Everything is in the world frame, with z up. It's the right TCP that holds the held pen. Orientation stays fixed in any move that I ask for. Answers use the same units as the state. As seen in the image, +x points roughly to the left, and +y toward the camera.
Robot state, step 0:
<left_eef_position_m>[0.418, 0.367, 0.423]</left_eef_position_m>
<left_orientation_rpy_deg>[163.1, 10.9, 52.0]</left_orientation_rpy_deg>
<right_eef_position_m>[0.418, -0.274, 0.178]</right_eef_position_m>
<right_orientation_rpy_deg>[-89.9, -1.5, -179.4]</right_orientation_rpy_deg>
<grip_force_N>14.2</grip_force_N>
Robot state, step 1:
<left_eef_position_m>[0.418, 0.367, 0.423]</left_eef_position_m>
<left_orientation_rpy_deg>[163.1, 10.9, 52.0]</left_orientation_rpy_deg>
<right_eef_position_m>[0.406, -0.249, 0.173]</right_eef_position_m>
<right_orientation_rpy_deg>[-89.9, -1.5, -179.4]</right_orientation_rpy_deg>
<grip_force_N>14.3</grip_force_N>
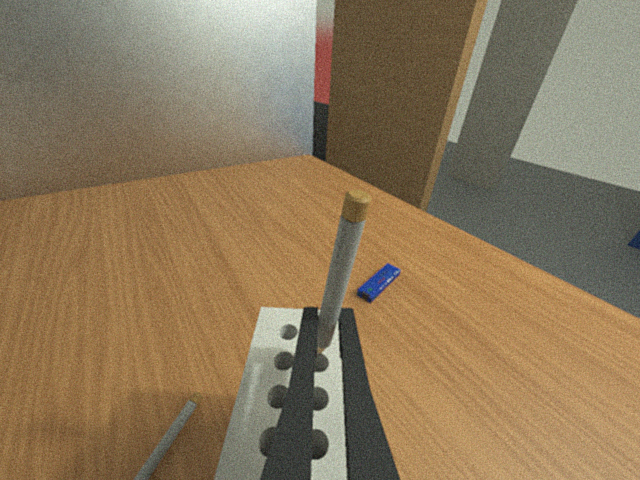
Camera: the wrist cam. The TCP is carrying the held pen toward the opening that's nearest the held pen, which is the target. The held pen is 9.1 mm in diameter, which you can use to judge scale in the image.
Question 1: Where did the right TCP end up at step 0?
[0.418, -0.274, 0.178]
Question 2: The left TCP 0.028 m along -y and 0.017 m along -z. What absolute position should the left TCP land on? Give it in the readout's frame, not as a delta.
[0.418, 0.339, 0.406]
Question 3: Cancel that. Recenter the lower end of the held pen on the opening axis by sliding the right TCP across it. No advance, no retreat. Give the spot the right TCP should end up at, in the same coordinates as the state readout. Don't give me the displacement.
[0.406, -0.248, 0.173]
